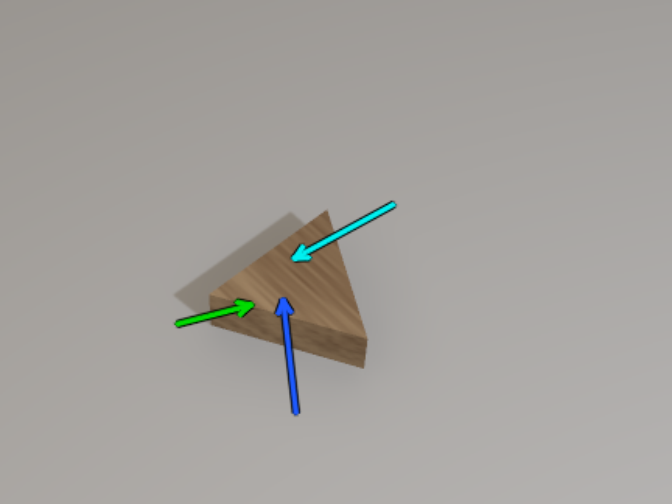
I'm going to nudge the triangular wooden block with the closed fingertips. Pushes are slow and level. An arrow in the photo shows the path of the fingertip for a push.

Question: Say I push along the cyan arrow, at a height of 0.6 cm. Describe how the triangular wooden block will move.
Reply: It slides, and turns counterclockwise by about 25° (seen from above).
